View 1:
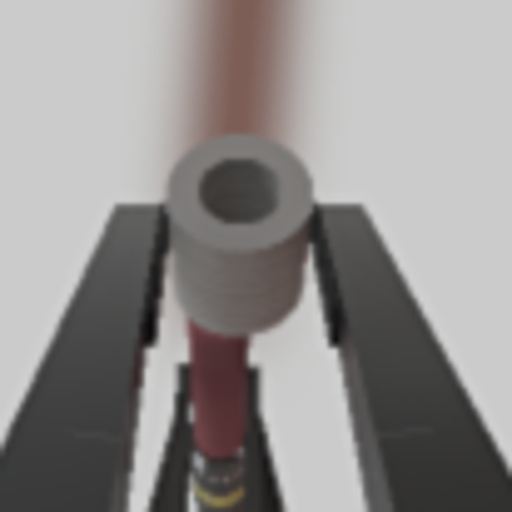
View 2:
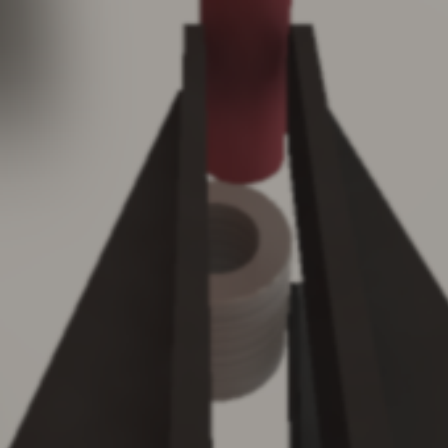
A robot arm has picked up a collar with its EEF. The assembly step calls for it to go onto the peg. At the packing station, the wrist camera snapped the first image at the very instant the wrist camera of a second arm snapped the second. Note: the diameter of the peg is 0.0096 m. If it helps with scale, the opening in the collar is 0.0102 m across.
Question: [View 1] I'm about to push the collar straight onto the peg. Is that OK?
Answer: Not yet. Tilt the collar's back end 7° closer to the camera, pivoting on its leading end. Move the collar 0.0027 m left and 0.0008 m farther from the camera. Then push it straight on.
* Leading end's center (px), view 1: [238, 280]
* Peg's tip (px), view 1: [218, 310]
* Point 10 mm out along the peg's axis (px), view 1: [218, 281]
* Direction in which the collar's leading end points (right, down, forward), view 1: [0.00, 0.74, 0.68]
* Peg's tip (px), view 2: [241, 155]
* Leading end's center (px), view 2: [215, 237]
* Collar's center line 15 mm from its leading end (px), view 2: [214, 314]
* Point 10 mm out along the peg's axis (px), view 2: [239, 221]
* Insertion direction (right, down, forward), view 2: [0.00, -0.82, -0.57]
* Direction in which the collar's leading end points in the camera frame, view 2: [0.00, -0.74, -0.67]
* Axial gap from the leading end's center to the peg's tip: 0.0119 m
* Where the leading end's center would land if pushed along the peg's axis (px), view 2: [216, 160]
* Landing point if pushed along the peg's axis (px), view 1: [237, 315]

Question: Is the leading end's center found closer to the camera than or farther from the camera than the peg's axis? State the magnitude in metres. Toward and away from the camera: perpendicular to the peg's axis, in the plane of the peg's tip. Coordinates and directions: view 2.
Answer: 0.0009 m closer
